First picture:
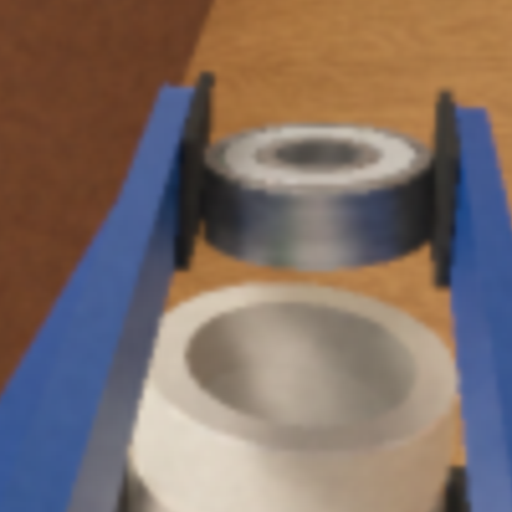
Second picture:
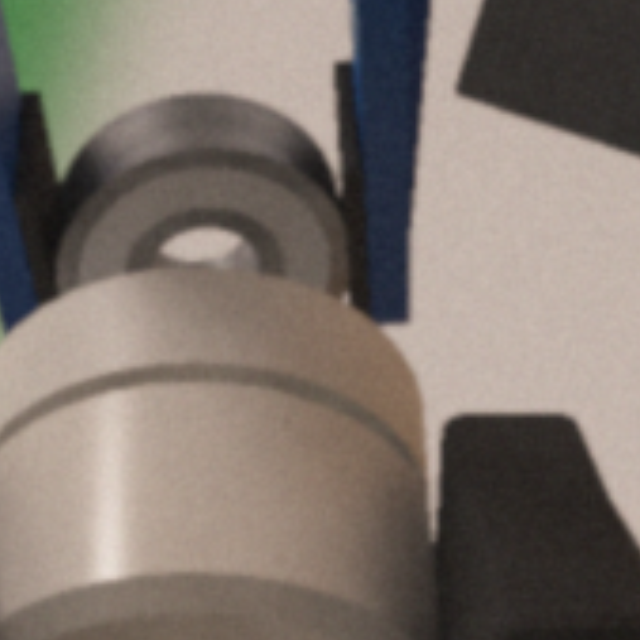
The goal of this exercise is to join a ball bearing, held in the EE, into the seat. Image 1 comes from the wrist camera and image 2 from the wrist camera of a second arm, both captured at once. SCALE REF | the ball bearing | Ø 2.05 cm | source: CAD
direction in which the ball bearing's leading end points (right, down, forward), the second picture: [0.09, 0.75, -0.66]
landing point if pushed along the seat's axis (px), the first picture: [303, 360]
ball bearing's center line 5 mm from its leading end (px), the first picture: [318, 174]
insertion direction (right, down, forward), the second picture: [0.00, 0.84, -0.55]
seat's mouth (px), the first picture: [301, 360]
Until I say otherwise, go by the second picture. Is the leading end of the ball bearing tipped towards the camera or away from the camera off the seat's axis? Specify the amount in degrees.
towards, 8°
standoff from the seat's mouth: 13 mm
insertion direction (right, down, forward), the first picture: [-0.11, 0.95, 0.30]
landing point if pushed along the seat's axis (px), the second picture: [203, 422]
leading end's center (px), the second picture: [205, 275]
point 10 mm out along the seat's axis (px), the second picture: [201, 310]
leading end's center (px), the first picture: [318, 229]
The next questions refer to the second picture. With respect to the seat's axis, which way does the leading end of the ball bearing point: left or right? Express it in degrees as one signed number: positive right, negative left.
5
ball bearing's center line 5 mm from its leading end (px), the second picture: [199, 232]
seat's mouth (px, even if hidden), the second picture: [200, 422]
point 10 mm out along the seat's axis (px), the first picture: [312, 261]
